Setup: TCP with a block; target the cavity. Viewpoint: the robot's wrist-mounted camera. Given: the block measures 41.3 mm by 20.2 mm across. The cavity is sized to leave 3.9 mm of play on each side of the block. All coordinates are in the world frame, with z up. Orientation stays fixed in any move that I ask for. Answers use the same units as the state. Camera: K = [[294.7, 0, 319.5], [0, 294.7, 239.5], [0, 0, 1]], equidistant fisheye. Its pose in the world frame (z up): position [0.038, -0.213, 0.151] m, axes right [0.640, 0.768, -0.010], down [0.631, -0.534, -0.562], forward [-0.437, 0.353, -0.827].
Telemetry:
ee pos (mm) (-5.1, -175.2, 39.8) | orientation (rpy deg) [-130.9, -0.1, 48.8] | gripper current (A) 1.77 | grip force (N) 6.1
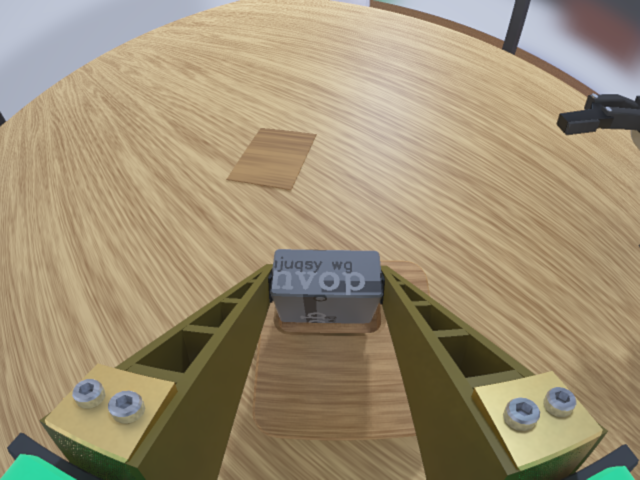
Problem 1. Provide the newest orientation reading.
[-130.9, -0.1, 48.8]

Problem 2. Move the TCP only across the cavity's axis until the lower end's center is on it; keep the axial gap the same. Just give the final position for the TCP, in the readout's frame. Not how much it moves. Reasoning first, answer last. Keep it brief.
Now at (-5.1, -175.2, 39.8)
Move by (0.3, 2.4, 0.0)
x: -5.1 + 0.3 = -4.8
y: -175.2 + 2.4 = -172.8
z: 39.8 + 0.0 = 39.8
=> (-4.8, -172.8, 39.8)
